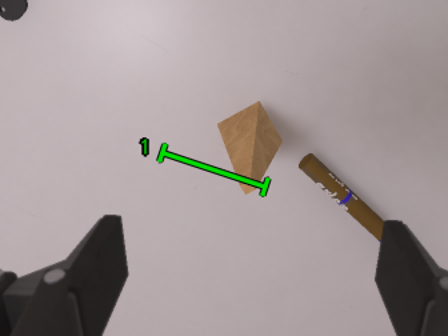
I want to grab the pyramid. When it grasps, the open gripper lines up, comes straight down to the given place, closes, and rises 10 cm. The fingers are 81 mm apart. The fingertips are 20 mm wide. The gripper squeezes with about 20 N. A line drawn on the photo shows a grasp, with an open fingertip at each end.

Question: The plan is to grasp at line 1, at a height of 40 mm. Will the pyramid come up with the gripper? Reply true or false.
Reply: false
